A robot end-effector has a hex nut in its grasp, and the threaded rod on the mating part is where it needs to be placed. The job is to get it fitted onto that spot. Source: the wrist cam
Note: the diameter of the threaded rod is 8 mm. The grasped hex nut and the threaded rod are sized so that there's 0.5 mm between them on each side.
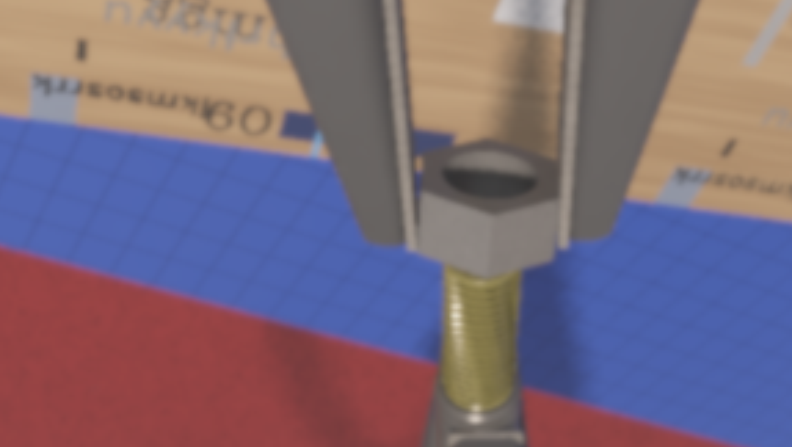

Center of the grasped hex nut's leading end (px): (483, 238)
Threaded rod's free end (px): (482, 252)
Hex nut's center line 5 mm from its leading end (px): (488, 192)
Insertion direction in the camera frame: [0.02, 0.52, 0.85]
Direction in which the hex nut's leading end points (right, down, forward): [-0.05, 0.74, 0.67]
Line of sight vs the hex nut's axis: 59°
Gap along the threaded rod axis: 2 mm
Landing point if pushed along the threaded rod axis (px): (483, 253)
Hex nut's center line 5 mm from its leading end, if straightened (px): (484, 201)

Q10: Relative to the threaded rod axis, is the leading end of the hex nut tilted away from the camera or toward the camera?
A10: Toward

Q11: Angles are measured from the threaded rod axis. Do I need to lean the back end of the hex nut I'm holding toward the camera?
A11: Yes.
